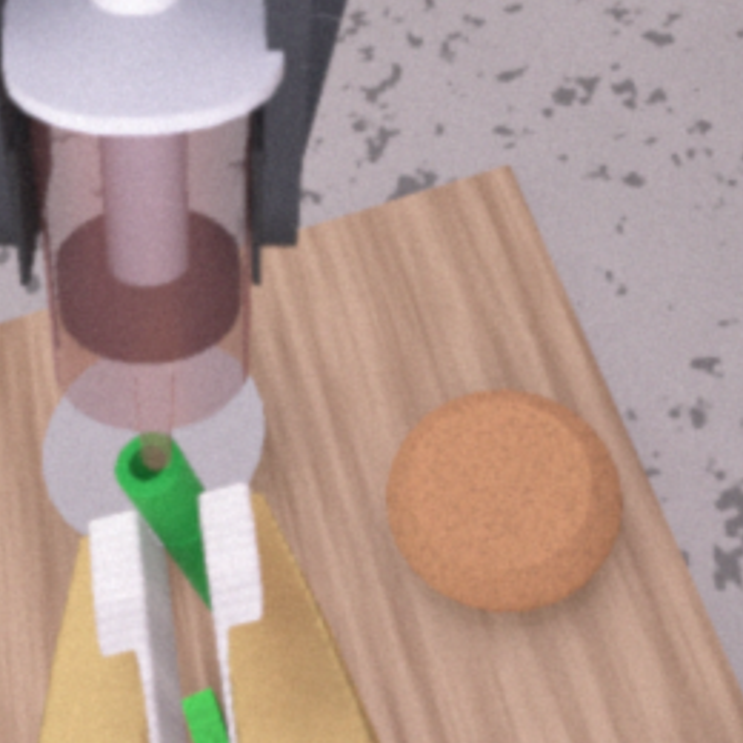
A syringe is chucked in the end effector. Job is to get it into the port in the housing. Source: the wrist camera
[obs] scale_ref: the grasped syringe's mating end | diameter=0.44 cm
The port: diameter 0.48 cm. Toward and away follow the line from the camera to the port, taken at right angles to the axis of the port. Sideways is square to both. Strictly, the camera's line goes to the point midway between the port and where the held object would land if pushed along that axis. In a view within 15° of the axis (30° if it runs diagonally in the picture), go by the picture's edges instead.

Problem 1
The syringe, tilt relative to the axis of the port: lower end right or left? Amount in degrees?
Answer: 20° left
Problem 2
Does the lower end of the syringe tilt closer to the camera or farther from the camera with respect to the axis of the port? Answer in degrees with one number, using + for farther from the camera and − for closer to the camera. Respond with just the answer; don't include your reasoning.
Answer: -8
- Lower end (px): [157, 458]
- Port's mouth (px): [147, 462]
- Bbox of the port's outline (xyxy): [128, 444, 166, 481]
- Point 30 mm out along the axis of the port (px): [63, 336]
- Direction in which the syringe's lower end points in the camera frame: [0.00, 0.83, 0.56]
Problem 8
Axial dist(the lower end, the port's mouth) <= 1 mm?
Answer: Yes
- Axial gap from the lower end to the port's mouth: 0.8 mm
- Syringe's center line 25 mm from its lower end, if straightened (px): [90, 354]
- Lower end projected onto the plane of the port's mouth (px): [158, 461]
